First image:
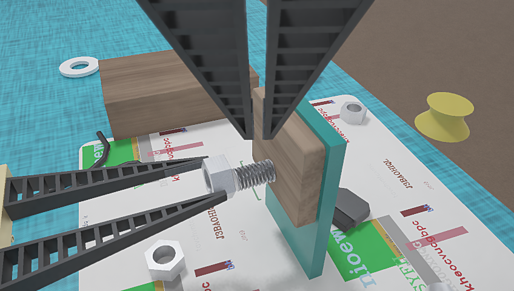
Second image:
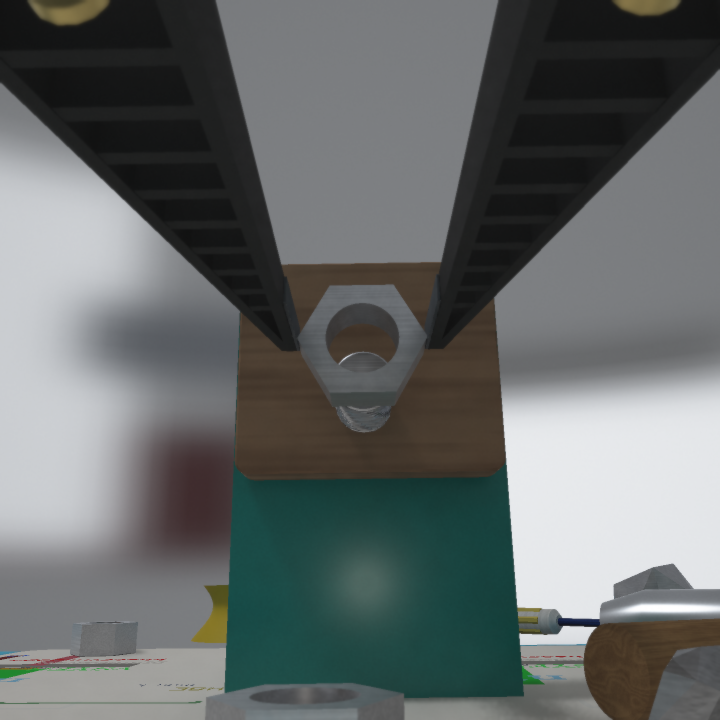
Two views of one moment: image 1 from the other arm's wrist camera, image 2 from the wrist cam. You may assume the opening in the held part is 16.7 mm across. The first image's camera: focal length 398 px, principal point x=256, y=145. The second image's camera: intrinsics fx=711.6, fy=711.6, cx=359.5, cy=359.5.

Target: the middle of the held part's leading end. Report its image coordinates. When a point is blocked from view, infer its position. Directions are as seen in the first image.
x=228, y=176
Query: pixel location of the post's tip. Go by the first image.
x=234, y=180
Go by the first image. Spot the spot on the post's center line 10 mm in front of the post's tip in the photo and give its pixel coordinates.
x=220, y=184
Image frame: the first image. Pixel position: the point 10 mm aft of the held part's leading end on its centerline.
x=213, y=180
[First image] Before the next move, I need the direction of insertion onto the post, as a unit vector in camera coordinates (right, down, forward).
[0.92, -0.23, 0.30]
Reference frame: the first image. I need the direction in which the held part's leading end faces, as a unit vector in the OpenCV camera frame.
[0.92, -0.23, 0.30]
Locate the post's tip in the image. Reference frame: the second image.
x=363, y=380
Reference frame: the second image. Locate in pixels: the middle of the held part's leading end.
x=362, y=355
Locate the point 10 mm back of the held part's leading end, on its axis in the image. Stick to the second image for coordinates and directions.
x=362, y=342
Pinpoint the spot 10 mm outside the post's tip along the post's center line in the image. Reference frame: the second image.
x=363, y=368
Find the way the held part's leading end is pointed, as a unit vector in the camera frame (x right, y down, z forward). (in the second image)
[0.01, 0.30, 0.95]
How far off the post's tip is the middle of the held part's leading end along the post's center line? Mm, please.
4.1 mm
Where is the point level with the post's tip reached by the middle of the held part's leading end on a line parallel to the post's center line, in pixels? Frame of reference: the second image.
x=362, y=360
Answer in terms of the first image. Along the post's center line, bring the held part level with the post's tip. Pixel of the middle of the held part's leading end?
x=234, y=174
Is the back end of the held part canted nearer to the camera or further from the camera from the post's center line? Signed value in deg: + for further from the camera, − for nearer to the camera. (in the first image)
0
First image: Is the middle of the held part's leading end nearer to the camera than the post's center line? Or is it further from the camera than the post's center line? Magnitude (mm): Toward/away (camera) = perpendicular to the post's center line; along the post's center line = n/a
3.6 mm nearer
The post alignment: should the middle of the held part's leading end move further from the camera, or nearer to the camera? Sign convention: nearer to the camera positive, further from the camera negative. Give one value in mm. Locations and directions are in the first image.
-3.6
